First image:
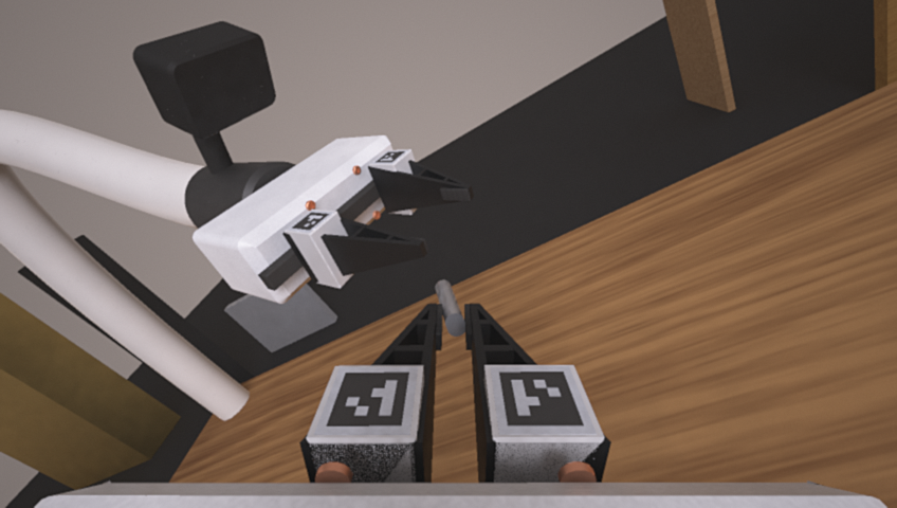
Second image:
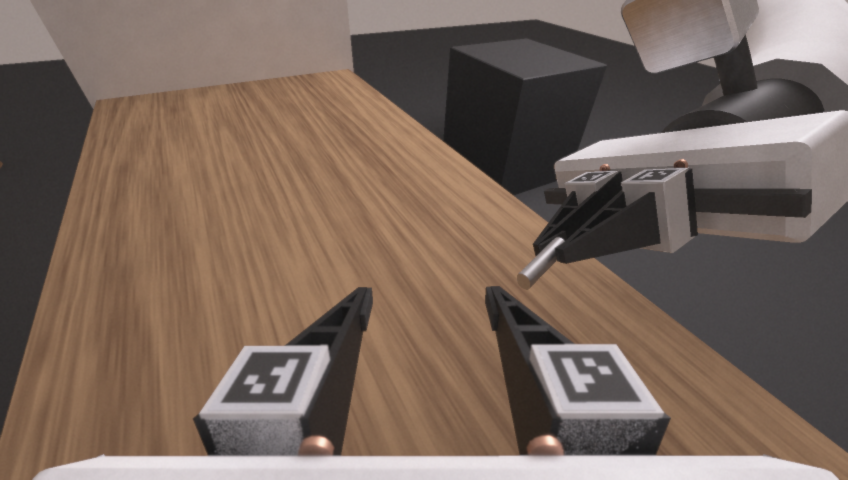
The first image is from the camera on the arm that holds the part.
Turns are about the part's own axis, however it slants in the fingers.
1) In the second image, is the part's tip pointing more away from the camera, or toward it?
Toward
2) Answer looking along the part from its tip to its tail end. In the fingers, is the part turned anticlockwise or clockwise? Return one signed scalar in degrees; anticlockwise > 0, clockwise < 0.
-18
